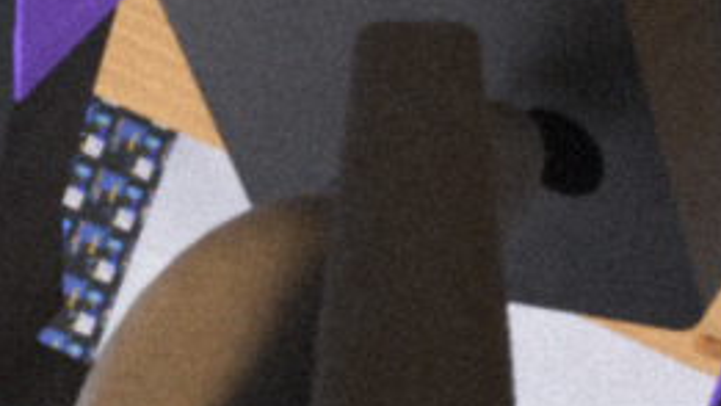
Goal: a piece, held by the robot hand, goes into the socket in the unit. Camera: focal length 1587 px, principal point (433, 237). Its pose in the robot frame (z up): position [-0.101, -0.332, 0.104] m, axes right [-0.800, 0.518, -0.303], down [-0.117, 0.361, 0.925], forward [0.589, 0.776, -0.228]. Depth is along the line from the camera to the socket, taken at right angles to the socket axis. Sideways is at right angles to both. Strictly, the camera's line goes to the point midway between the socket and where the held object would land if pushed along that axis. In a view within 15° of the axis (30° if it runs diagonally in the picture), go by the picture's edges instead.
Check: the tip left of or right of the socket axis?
left
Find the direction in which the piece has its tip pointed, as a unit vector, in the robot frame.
[0.22, 0.72, -0.66]
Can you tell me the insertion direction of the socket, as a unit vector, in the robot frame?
[0.00, 0.51, -0.86]
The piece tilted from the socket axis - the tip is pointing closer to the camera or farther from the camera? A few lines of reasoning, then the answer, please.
If it were straight, the piece would be seen about 50° from end-on
It's seen about 29° from end-on
Its rear end leans 50 - 29 = 21° closer to the camera, so its tip points farther from the camera
Answer: farther
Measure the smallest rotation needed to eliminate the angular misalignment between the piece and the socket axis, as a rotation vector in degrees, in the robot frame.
[-16, 11, 7]
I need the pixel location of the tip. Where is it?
(497, 147)
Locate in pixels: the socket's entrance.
(556, 153)
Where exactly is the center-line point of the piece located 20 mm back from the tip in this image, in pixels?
(387, 247)
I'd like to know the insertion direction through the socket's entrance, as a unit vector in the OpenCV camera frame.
[0.52, -0.61, 0.59]
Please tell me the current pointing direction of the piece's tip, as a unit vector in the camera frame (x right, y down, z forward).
[0.40, -0.38, 0.84]
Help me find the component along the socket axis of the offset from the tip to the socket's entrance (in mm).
3.3
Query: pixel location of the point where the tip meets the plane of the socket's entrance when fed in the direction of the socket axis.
(519, 122)
